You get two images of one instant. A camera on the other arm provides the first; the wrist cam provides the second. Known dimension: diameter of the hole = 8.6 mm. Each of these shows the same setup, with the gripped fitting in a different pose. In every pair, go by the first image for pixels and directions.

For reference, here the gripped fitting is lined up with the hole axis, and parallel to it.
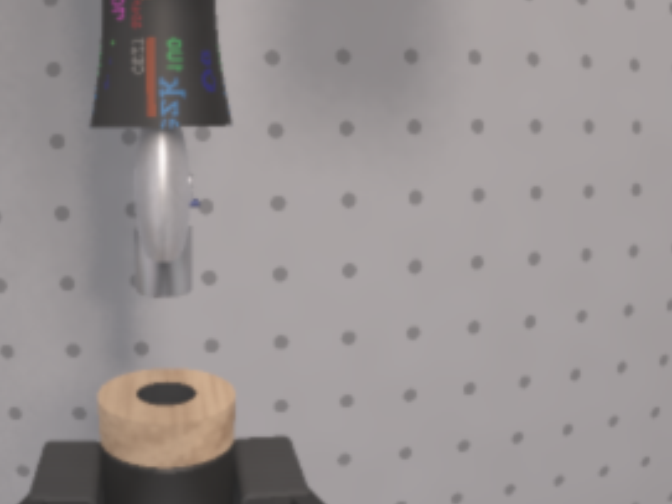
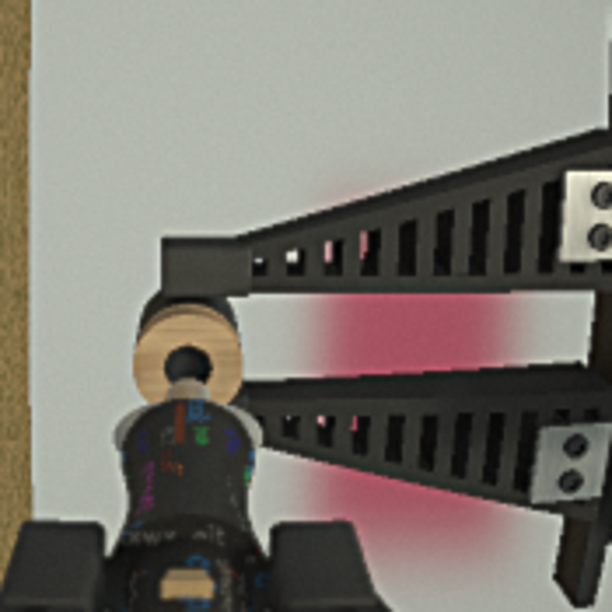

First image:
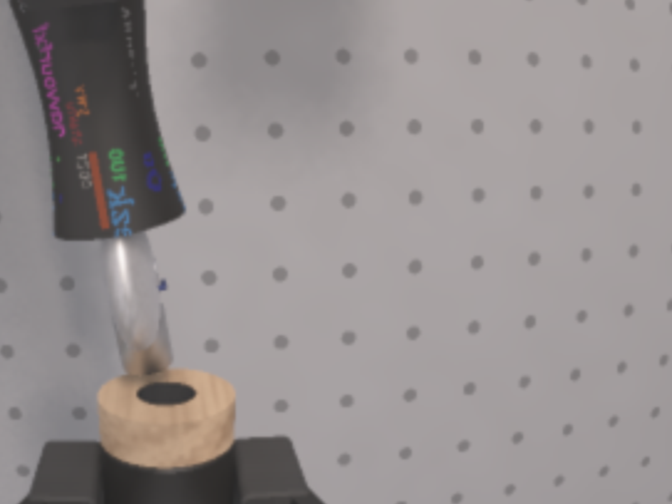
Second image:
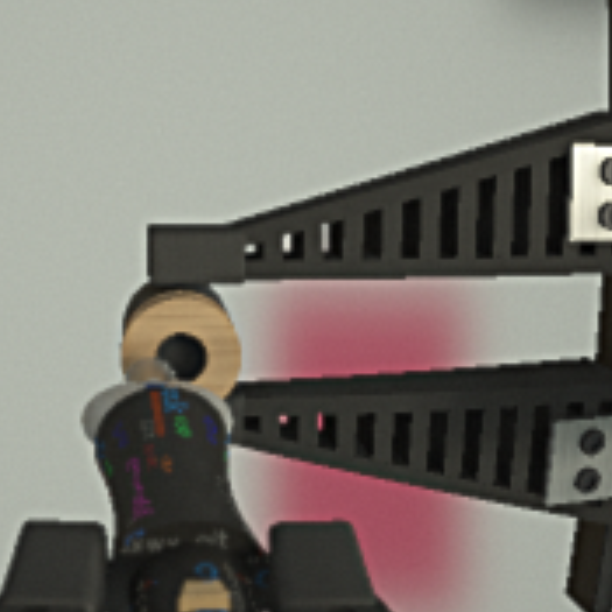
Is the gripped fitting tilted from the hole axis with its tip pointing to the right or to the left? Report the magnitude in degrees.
right, 9°
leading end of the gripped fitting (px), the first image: (148, 364)
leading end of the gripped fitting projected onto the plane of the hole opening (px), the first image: (148, 379)
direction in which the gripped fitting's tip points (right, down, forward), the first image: [0.17, 0.96, 0.23]
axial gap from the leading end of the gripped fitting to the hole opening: 2.5 mm
